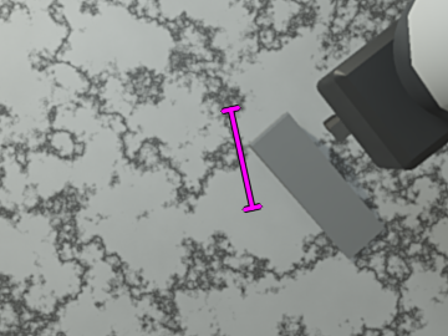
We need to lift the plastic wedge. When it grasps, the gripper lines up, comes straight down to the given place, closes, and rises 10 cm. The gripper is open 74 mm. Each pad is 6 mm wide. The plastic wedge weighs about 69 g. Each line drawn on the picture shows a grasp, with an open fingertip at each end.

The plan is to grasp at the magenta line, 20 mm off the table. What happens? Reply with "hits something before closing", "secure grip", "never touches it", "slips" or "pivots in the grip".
never touches it
